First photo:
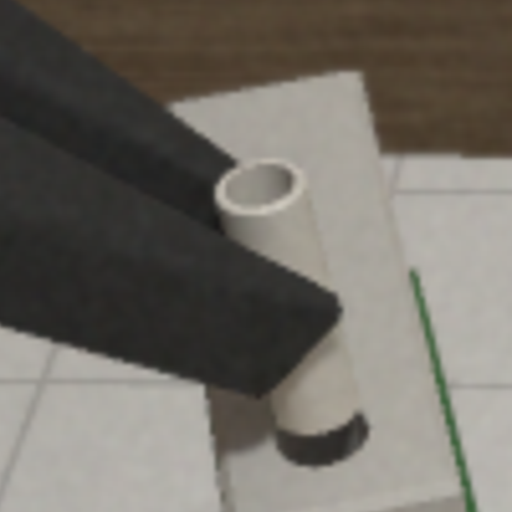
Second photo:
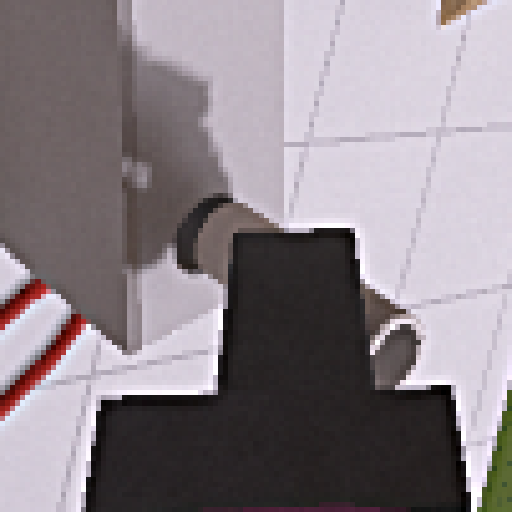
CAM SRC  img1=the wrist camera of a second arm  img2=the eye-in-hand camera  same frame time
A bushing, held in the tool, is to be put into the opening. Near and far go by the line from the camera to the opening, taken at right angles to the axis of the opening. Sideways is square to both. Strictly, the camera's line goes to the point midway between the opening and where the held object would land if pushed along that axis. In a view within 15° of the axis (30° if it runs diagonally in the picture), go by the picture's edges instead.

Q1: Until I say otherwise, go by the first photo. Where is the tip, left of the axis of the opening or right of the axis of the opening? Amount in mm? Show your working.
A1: Tip at (317, 405), opening at (321, 432)
Gap along the axis ≈ 2.7 mm
Pushed straight in, it lands at (322, 426)
Its miss has a component of 2.1 px right
Scale that way ≈ 10.8 px/mm
Offset = 2.1 / 10.8 = 0.2 mm
Answer: Right, 0.2 mm
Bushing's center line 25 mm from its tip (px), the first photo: (261, 190)
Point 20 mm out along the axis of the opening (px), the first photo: (285, 269)
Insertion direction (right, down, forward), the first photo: [0.05, 0.73, 0.69]
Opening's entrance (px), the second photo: (208, 234)
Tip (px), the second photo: (225, 238)
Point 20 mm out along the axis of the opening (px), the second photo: (338, 327)
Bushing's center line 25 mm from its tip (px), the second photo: (390, 354)
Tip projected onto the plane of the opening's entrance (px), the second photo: (209, 227)

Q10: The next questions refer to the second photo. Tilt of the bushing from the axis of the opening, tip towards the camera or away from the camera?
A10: Away

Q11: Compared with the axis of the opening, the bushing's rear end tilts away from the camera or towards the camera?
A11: Towards
